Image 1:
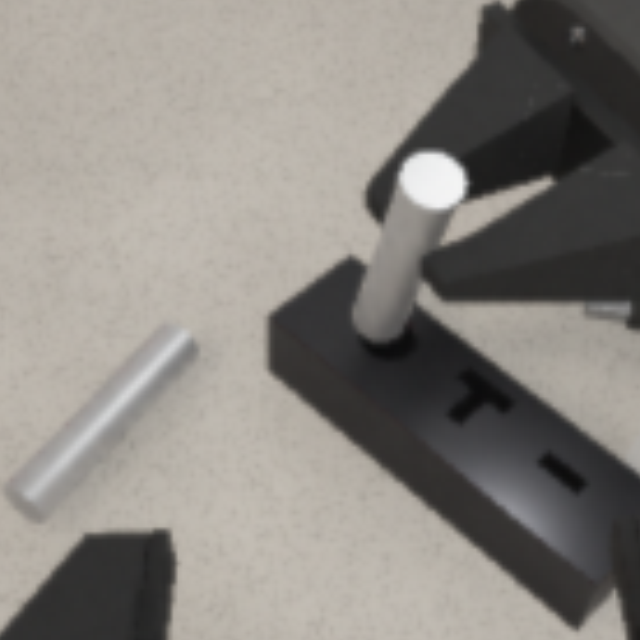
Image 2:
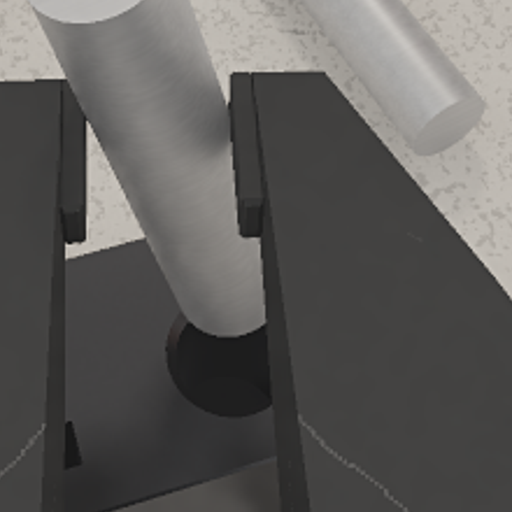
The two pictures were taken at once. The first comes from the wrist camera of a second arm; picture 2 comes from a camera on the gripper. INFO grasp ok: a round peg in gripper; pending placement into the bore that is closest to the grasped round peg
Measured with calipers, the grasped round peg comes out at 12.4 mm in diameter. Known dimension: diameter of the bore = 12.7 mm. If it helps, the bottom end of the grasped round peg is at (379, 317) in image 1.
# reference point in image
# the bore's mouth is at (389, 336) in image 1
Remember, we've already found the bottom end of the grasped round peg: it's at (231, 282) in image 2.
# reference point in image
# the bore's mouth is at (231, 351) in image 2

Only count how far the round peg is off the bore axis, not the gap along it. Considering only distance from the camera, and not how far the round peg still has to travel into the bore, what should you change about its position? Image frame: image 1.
Move it farther from the camera
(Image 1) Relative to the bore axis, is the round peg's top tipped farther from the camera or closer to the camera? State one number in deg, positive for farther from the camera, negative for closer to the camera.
-10
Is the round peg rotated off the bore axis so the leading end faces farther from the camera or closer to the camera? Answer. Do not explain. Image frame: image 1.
farther
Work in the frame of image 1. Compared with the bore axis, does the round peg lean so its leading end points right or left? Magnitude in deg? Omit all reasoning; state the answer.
left, 7°
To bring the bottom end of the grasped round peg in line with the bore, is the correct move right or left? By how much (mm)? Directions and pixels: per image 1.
right, 2.9 mm
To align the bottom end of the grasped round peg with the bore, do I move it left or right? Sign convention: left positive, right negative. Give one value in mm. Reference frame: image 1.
-2.9
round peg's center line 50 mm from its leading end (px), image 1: (425, 200)
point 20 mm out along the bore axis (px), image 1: (396, 282)
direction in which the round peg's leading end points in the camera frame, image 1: [-0.18, 0.45, 0.88]
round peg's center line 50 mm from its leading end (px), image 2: (116, 13)
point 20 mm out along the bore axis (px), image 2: (235, 267)
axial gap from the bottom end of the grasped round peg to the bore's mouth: 9.4 mm
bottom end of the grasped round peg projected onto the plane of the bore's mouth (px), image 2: (229, 320)
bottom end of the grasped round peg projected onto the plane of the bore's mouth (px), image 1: (376, 341)
